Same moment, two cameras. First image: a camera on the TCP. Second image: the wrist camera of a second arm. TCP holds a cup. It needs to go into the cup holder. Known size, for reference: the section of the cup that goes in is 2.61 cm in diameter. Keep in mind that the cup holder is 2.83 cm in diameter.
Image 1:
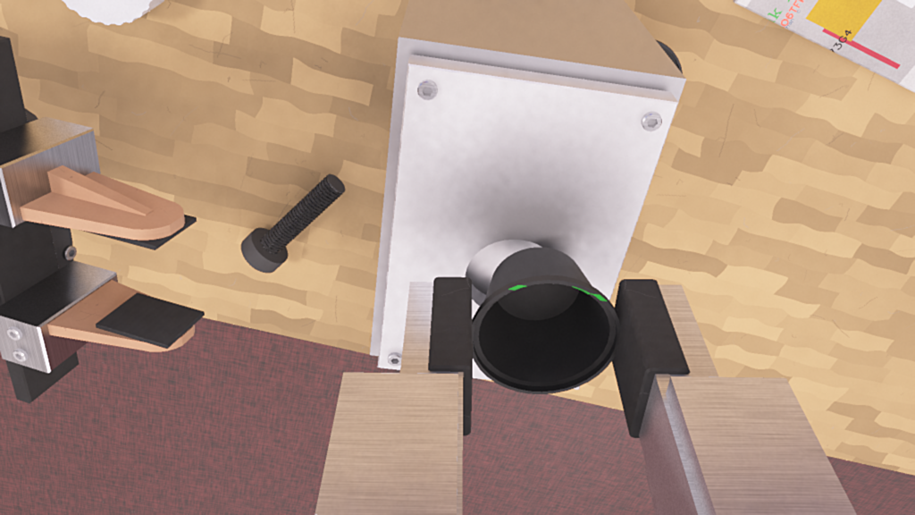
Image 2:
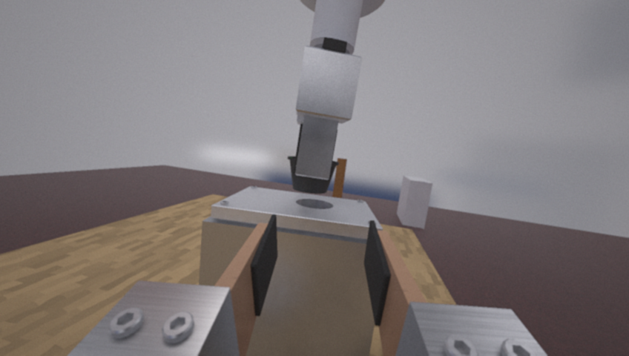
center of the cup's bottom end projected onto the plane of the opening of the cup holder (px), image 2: (308, 200)
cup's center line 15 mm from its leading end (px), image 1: (541, 319)
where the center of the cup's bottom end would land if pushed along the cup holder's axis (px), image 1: (534, 267)
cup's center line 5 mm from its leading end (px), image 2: (310, 183)
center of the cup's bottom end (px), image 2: (309, 189)
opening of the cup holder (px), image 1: (512, 279)
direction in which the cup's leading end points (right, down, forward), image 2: [-0.12, 0.98, 0.14]
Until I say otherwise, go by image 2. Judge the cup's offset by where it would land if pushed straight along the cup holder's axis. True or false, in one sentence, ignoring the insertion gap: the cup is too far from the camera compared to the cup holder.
True, it is too far from the camera.
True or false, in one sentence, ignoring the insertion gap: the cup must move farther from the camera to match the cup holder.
False, it must not move farther from the camera.
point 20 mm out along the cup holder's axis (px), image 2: (317, 177)
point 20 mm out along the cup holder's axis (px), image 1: (516, 322)
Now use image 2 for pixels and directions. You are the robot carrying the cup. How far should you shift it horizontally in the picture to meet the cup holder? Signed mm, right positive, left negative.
+4.9 mm
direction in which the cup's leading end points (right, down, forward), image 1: [0.01, -0.57, 0.82]
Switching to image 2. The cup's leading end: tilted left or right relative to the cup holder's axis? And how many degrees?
0 degrees
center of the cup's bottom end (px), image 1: (536, 285)
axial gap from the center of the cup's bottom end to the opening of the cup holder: 8.7 mm
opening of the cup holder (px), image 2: (314, 203)
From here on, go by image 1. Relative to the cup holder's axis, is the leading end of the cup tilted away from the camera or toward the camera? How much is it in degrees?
0 degrees
